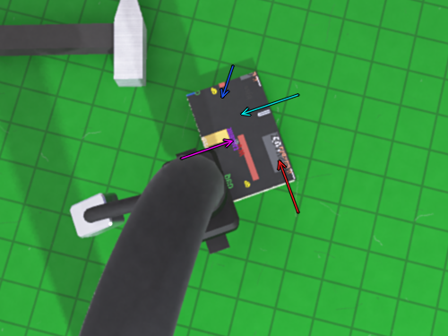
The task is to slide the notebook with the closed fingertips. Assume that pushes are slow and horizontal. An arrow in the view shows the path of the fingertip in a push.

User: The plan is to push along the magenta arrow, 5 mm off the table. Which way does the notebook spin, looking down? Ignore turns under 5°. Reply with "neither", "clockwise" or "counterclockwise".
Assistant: neither

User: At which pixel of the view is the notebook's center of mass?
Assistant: (240, 137)

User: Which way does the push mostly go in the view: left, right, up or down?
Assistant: right
